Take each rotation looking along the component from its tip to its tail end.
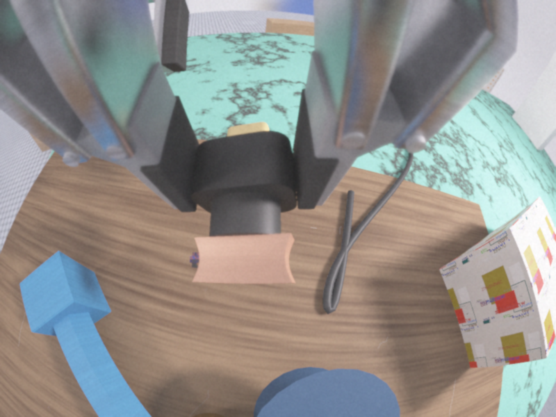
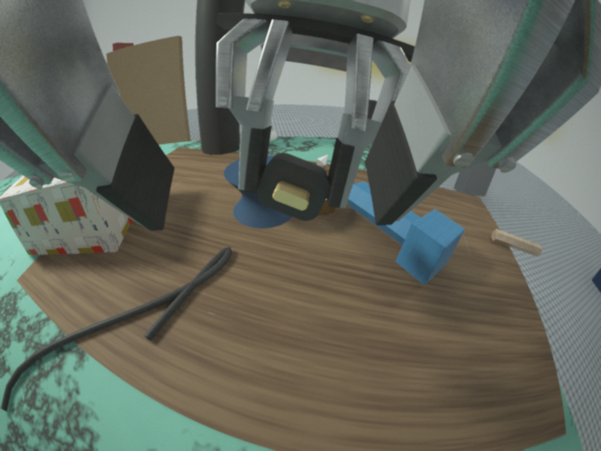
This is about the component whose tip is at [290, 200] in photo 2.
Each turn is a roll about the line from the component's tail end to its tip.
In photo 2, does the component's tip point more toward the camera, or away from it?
Toward
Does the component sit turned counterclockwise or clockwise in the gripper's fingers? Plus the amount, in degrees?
Clockwise, 12 degrees
